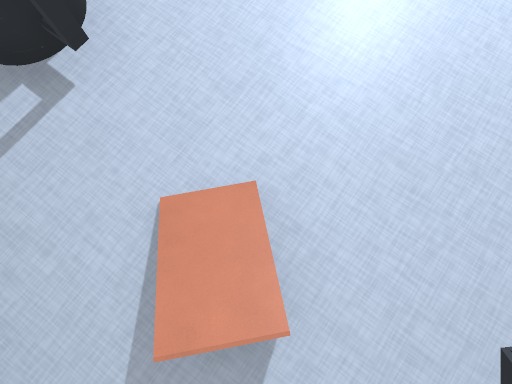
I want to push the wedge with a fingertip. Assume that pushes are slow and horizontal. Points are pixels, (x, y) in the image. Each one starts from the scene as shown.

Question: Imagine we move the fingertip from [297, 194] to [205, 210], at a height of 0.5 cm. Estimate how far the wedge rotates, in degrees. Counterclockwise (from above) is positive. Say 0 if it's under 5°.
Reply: 42

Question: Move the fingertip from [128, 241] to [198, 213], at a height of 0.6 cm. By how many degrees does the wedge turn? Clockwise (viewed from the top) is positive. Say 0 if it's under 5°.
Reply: 34

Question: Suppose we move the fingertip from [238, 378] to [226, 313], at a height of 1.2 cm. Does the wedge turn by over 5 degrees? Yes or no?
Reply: No
